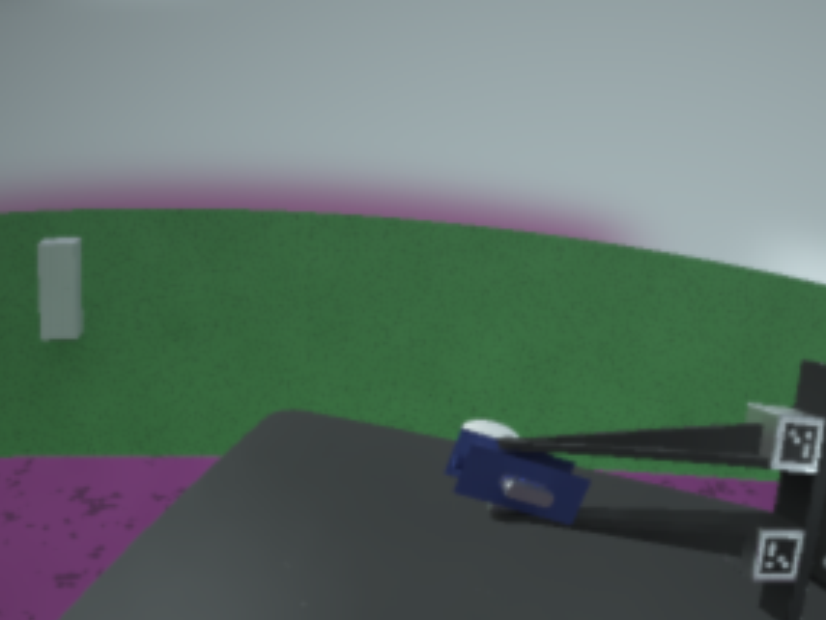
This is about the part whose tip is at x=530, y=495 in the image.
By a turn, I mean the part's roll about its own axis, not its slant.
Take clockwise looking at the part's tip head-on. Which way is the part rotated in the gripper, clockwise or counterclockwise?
clockwise

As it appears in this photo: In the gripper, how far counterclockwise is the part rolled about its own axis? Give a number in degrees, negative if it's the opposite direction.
-15

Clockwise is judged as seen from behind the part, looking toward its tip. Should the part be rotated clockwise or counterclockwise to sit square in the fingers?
clockwise

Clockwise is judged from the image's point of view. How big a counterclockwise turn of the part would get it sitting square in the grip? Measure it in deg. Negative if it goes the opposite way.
15
